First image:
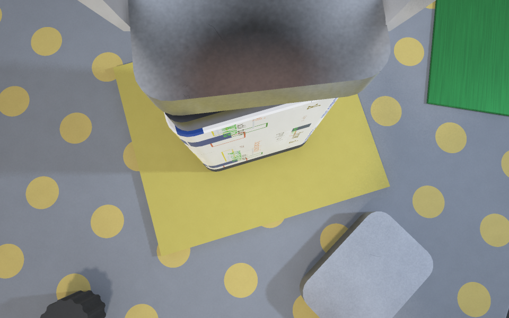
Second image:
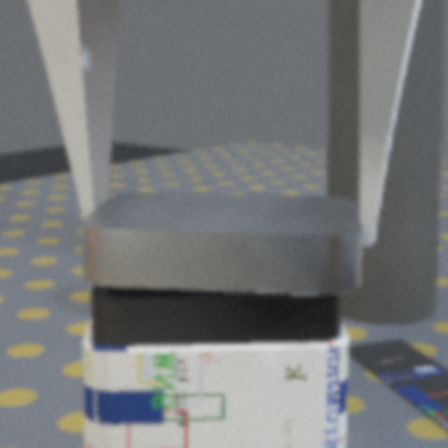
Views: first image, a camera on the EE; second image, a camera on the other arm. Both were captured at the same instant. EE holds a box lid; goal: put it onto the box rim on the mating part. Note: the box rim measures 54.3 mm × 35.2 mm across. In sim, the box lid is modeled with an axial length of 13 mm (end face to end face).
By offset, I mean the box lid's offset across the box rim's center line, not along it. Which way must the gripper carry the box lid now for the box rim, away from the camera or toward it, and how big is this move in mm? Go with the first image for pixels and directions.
Toward the camera, 0.9 mm.
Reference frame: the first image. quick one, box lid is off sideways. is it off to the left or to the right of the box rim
to the right
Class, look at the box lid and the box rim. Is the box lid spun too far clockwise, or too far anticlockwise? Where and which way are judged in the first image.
clockwise
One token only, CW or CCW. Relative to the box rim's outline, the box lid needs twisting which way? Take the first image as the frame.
CCW
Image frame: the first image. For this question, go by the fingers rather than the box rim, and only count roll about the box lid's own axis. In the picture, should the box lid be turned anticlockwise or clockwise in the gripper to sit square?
clockwise
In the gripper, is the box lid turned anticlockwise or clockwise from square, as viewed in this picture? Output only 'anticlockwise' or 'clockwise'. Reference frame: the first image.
anticlockwise
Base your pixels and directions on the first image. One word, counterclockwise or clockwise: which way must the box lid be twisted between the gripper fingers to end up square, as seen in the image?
clockwise
